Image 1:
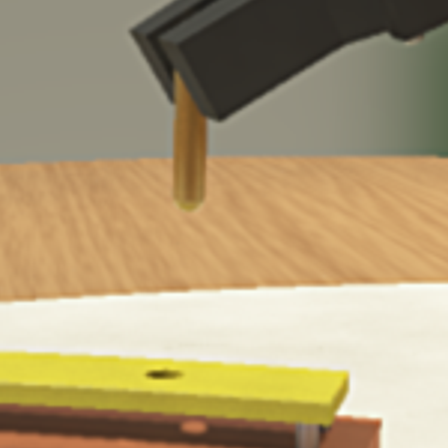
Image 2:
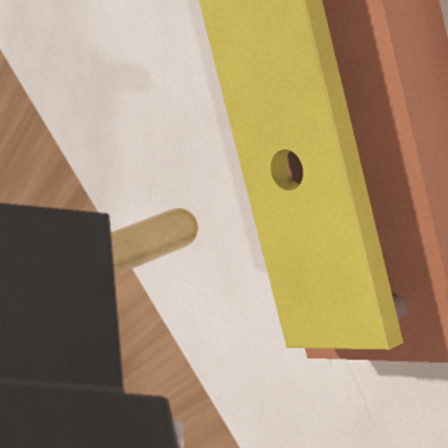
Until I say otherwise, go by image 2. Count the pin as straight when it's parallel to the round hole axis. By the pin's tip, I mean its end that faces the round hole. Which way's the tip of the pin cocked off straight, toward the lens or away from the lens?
Toward

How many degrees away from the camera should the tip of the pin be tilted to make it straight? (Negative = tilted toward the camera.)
4.6°

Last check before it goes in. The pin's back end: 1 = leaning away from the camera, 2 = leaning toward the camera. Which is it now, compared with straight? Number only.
1

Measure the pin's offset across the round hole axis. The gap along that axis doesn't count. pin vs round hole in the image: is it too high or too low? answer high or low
low

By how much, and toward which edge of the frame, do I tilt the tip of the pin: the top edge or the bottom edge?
3.0° toward the bottom edge

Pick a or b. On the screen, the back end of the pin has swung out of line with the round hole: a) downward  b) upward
a

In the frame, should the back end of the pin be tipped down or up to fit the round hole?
up

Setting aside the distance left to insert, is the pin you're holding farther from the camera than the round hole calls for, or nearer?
Nearer

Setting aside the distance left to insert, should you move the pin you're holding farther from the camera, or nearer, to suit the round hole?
Farther
